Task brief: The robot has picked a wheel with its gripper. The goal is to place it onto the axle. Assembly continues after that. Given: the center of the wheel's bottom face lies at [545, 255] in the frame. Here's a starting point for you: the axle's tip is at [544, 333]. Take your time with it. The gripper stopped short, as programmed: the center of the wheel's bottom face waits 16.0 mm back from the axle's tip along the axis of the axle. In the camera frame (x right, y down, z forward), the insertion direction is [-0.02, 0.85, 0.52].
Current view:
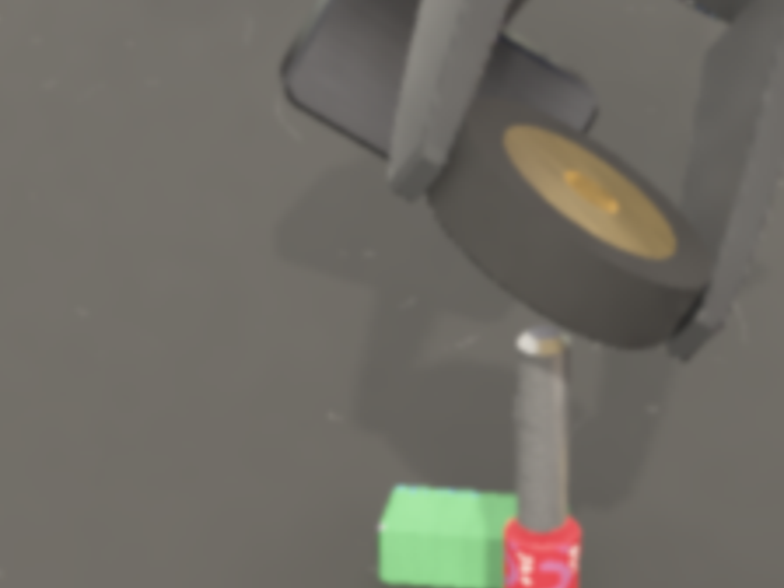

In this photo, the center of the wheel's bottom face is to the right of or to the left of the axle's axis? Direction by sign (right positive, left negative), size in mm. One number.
0
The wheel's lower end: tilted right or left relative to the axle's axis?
Left
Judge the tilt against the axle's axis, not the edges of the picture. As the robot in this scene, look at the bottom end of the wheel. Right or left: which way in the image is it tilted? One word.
left
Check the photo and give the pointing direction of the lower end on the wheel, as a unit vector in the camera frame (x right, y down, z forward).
[-0.55, 0.71, 0.43]
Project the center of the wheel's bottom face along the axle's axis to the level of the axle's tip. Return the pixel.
[544, 337]
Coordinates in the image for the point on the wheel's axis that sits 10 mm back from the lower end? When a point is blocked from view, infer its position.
[576, 211]
